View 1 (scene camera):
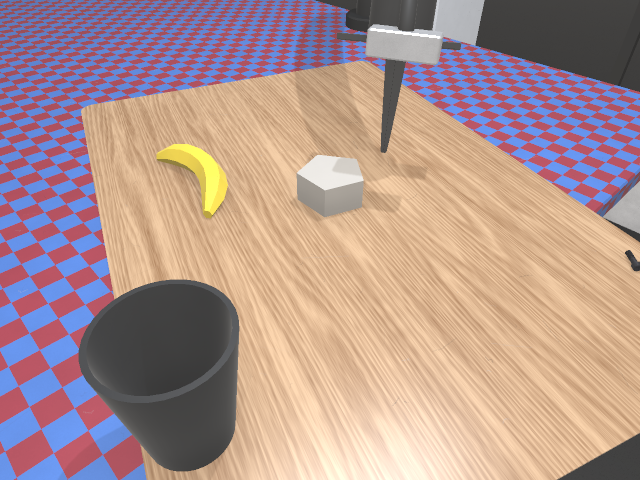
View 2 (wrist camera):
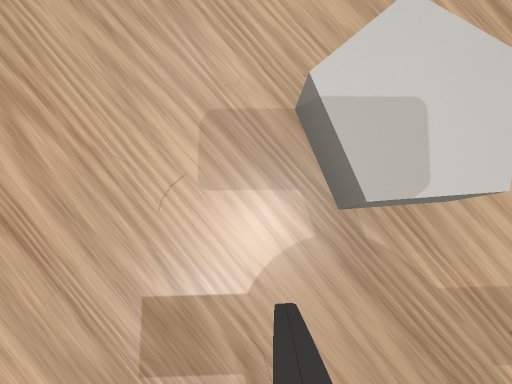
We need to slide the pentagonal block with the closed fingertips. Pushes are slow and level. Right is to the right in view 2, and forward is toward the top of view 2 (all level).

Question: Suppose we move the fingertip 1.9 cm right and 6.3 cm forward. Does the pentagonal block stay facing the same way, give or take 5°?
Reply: No.

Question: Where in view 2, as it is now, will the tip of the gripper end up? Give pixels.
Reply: (344, 91)

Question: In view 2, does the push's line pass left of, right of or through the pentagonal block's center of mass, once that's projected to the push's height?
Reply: Left of it
